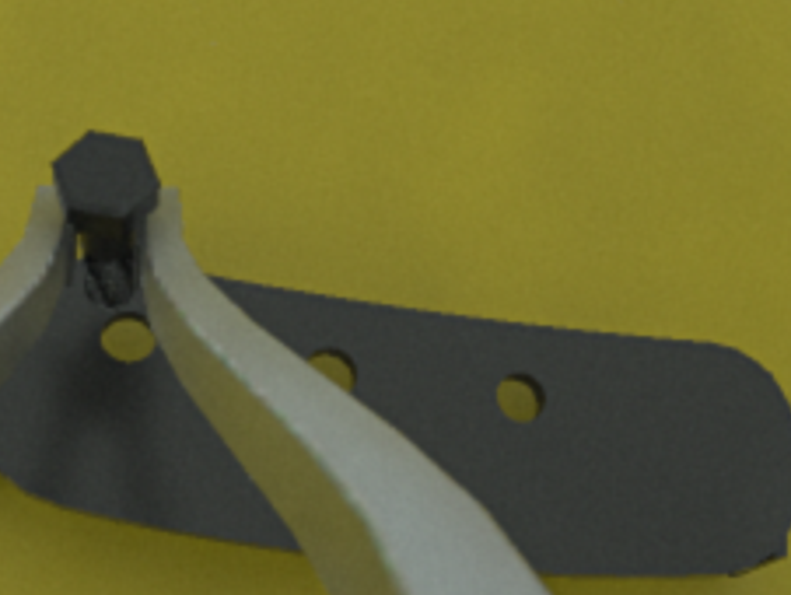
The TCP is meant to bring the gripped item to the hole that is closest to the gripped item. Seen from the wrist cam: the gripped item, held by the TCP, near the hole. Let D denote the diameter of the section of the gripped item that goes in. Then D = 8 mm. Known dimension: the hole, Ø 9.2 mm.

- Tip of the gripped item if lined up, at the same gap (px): [131, 312]

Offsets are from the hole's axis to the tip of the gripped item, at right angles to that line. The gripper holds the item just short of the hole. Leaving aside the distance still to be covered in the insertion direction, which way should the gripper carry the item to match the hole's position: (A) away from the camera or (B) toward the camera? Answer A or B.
B
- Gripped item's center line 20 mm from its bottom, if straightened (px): [112, 226]

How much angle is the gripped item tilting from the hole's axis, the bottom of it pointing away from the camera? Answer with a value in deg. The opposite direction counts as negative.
-0.4

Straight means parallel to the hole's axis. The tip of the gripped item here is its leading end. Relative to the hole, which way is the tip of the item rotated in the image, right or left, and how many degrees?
Right, 2.1 degrees
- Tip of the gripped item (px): [109, 288]
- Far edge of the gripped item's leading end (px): [111, 267]
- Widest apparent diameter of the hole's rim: 56 px
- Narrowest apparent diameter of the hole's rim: 50 px
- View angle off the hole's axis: 23.4 deg
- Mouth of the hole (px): [128, 336]
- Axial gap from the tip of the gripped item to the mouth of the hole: 9.5 mm
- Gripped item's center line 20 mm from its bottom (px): [107, 225]
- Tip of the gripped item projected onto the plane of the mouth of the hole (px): [108, 313]
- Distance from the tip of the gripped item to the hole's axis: 5.3 mm
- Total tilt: 2.1 deg
